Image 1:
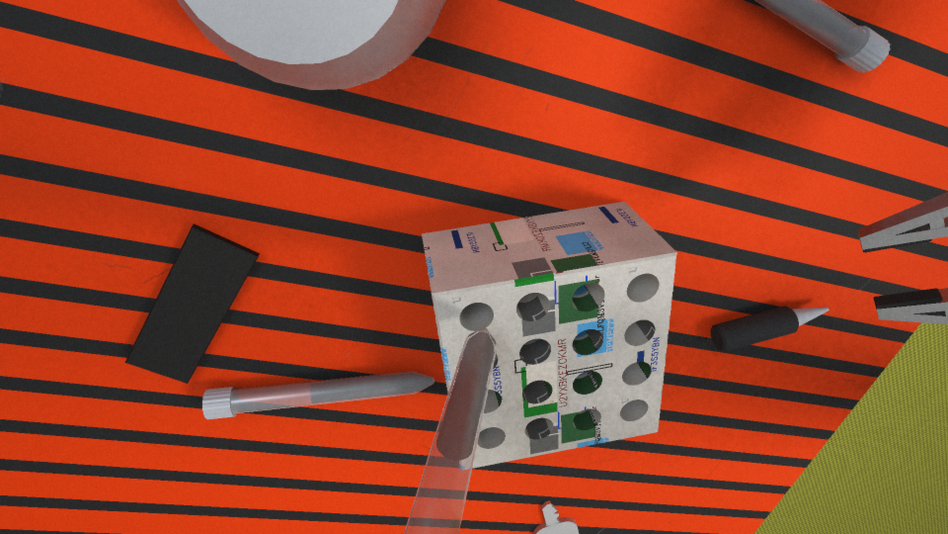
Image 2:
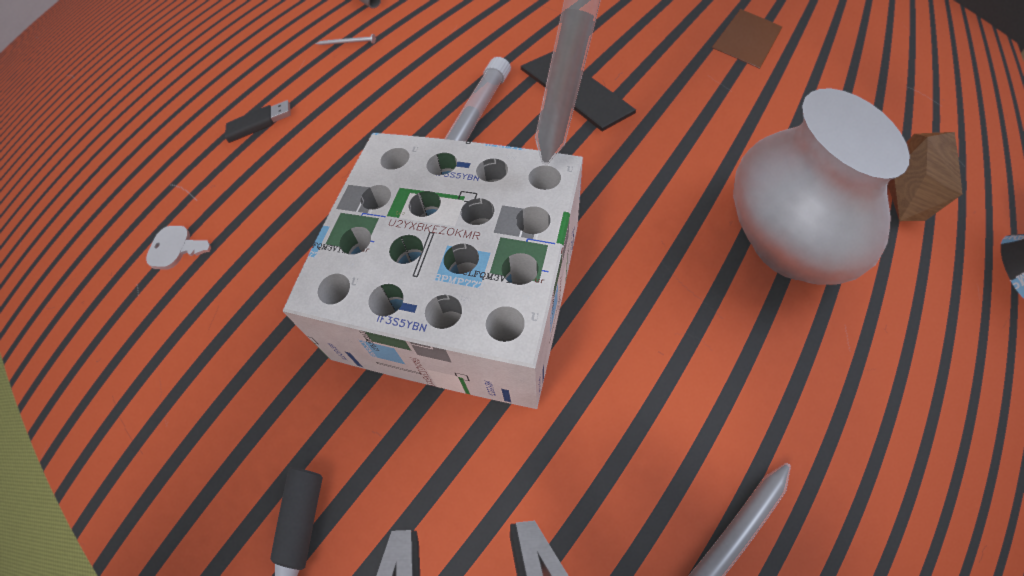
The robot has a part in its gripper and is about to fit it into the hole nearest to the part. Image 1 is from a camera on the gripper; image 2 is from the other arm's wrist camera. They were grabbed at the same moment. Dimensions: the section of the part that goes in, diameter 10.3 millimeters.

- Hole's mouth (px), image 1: [476, 316]
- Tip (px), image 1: [484, 331]
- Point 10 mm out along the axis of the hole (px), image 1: [481, 334]
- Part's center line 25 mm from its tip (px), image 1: [473, 374]
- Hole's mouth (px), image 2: [544, 177]
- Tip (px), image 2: [544, 162]
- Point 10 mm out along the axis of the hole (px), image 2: [544, 158]
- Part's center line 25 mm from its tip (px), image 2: [559, 98]
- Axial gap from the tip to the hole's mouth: 9 mm
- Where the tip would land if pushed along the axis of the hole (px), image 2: [545, 179]
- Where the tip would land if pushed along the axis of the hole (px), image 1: [479, 315]

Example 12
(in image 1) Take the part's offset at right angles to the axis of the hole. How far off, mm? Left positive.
-1 mm

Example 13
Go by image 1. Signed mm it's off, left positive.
-1 mm

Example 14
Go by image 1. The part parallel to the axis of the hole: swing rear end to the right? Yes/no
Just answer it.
Yes

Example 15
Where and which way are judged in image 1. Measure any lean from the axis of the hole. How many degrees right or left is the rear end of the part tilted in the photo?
15° left.

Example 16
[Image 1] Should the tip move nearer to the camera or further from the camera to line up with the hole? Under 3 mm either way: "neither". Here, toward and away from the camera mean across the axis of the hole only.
neither

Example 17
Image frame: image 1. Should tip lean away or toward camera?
toward

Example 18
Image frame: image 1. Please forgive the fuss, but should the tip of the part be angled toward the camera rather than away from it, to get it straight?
Yes

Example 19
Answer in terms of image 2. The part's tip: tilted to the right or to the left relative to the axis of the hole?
Left

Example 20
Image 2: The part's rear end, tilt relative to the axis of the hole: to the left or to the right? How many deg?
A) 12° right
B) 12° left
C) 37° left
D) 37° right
A
